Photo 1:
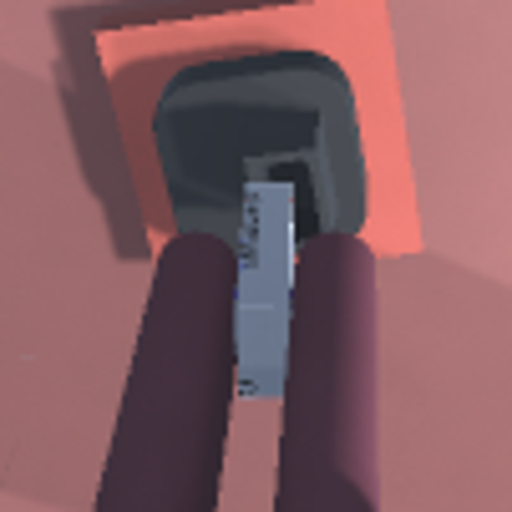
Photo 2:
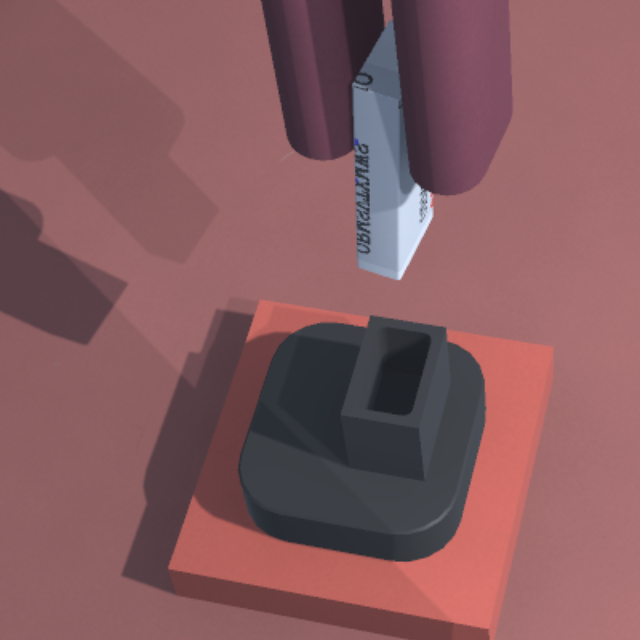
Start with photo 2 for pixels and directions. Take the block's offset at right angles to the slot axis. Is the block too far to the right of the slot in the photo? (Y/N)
Y
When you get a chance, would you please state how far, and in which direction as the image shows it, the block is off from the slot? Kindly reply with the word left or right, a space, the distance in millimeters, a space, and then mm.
right 2.6 mm
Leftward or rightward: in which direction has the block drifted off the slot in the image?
Rightward
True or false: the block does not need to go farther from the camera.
True
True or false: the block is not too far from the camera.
False
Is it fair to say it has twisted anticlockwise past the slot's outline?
No
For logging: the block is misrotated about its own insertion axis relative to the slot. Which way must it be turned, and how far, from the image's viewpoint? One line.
counterclockwise 9 degrees
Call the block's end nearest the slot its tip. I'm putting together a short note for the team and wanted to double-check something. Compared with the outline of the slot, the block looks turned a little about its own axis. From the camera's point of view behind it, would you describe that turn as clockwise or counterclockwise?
Clockwise
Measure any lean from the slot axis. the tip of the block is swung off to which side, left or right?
left
